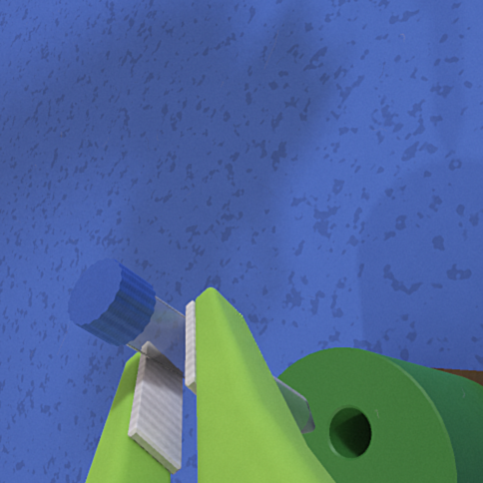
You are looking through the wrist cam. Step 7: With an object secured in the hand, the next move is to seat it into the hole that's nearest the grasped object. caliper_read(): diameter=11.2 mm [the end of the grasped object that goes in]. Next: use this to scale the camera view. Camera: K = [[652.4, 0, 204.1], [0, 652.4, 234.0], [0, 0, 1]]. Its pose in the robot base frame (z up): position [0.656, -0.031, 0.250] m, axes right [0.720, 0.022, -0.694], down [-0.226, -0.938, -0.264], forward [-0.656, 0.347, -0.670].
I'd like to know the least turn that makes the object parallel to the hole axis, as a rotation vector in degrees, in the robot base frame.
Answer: [14, -5, 0]
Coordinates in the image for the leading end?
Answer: (310, 427)
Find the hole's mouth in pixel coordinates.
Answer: (348, 432)
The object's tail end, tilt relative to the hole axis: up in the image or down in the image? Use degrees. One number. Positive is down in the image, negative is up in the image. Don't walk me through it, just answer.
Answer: -15
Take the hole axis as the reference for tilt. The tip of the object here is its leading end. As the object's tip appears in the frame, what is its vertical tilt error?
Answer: Tip tilted down
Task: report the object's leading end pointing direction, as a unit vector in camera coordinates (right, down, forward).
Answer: [0.61, 0.50, 0.62]
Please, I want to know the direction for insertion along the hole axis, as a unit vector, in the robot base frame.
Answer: [0.00, 0.00, -1.00]
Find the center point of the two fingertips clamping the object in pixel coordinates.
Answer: (184, 339)
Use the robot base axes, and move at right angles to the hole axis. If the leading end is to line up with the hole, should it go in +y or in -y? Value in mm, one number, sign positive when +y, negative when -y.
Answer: 0
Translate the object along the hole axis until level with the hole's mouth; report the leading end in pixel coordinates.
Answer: (354, 432)
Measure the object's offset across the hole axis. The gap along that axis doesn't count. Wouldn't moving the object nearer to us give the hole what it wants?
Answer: No
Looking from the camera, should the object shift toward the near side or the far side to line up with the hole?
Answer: Far side
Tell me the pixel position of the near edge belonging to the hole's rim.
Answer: (370, 434)
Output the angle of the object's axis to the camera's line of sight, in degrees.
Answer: 35 degrees
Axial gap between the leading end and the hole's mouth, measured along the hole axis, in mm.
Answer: 21 mm
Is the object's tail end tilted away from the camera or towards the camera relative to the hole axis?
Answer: Towards
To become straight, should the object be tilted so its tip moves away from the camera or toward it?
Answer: It should be tilted so its tip moves toward the camera.
